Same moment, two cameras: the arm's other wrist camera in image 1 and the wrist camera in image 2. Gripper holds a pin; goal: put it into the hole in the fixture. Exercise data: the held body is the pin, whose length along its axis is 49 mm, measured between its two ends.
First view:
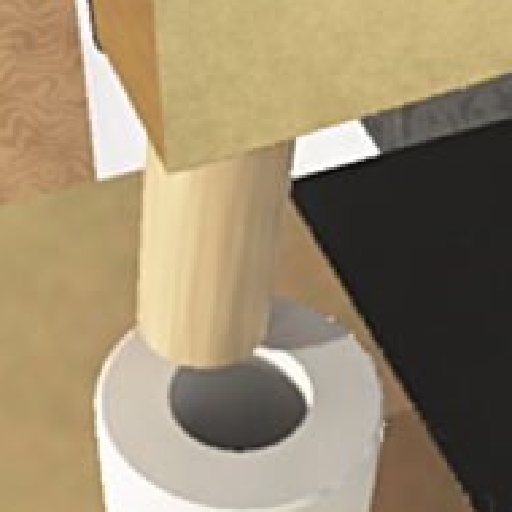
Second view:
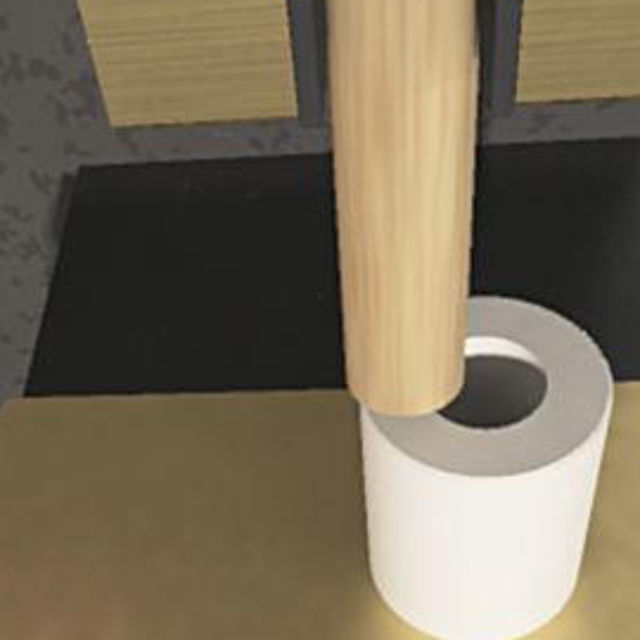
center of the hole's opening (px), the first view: (239, 394)
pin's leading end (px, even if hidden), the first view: (201, 329)
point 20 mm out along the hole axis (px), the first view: (243, 211)
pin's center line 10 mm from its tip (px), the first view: (210, 241)
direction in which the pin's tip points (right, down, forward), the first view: [0.00, 0.59, 0.81]
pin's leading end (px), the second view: (405, 385)
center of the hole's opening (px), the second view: (484, 382)
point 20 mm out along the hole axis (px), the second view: (495, 212)
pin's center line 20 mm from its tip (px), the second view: (404, 204)
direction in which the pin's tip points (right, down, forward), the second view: [0.10, 0.65, 0.75]
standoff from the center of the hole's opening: 0.5 mm
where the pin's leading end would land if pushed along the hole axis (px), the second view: (405, 388)
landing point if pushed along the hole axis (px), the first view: (201, 333)
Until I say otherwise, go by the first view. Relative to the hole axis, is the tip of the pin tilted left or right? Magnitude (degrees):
4° left
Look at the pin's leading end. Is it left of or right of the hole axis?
left
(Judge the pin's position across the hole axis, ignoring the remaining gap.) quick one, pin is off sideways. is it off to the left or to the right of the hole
to the left
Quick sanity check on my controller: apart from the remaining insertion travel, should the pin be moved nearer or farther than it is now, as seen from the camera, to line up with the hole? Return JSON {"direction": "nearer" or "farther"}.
{"direction": "nearer"}
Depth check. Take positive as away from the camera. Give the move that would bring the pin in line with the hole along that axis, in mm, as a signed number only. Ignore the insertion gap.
-6.7
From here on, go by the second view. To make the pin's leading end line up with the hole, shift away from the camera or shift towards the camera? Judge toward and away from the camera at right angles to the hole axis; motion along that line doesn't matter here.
away
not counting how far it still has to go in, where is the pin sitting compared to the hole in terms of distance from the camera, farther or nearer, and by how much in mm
nearer, 0.9 mm
